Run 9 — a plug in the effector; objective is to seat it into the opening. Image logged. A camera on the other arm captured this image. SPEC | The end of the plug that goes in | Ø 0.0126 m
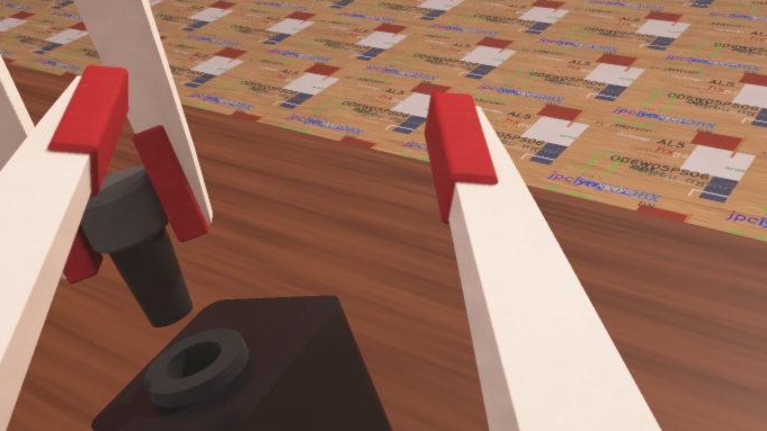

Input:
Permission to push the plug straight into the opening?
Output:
Yes. It's lined up and straight, so slide it straight in.

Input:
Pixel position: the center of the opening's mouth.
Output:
(193, 359)

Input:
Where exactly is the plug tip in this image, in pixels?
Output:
(172, 314)

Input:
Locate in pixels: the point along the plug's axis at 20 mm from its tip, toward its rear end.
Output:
(133, 232)

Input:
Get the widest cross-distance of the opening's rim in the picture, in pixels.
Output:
62 px

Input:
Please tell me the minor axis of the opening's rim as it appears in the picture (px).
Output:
27 px

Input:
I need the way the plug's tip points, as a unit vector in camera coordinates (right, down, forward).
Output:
[0.36, 0.89, 0.26]

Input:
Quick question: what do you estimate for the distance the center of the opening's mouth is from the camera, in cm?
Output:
20.8 cm

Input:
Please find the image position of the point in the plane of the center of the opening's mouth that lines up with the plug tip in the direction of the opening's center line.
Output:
(193, 359)
